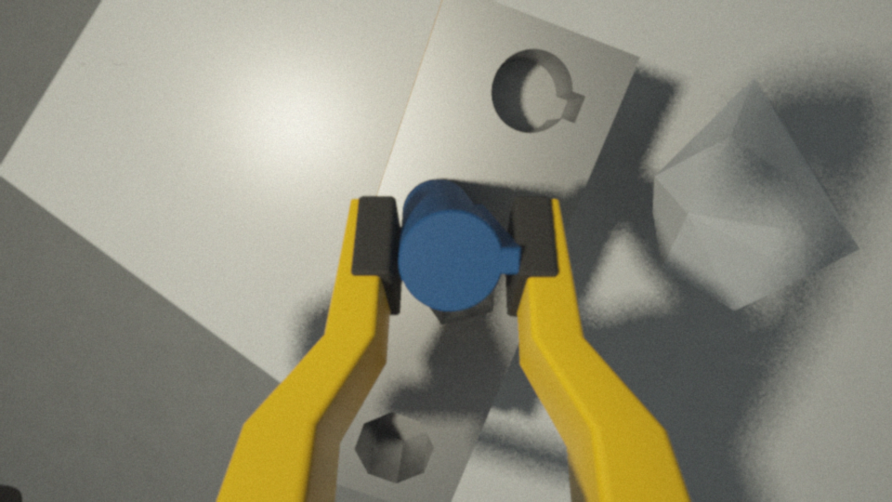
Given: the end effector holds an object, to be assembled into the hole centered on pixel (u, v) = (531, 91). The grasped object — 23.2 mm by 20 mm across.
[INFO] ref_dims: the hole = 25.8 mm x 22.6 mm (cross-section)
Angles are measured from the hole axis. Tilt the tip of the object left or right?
Right
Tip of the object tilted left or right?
Left
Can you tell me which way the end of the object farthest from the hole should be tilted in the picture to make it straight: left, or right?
Left
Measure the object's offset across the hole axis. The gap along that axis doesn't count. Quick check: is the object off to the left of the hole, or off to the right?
It's off to the left.
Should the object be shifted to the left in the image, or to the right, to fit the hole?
It should be shifted to the right.
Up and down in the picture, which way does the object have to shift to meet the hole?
Up
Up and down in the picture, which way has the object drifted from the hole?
Down
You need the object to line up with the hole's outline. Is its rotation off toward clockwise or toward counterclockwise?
It's off toward counterclockwise.
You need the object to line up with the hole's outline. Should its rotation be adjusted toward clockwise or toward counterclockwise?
It should be adjusted toward clockwise.
